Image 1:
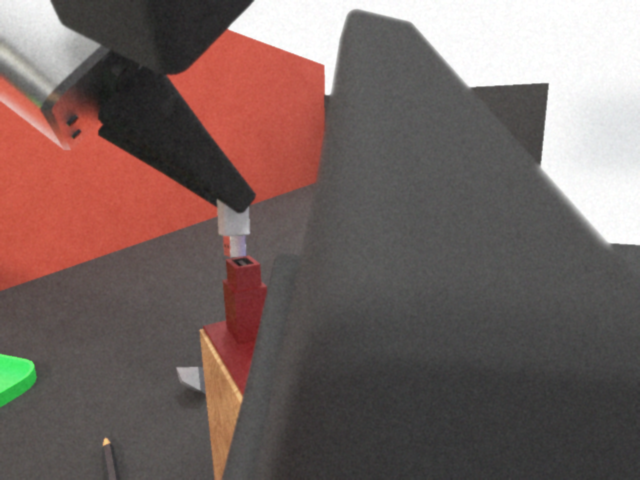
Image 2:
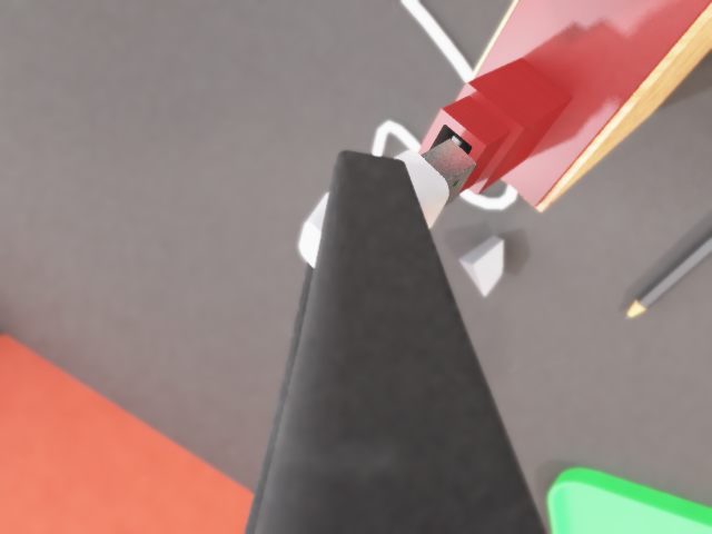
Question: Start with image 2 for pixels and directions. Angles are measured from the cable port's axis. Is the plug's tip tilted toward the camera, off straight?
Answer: Yes.
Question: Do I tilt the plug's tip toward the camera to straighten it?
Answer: No.
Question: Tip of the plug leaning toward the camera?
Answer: Yes
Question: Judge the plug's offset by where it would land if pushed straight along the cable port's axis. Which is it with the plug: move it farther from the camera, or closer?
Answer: Move it farther from the camera, 3.1 mm.
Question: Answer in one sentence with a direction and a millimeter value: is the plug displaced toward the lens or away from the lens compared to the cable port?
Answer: It is displaced 3.1 mm toward the lens.
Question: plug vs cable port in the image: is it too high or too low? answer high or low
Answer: low
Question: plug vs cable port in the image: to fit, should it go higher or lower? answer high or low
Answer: high
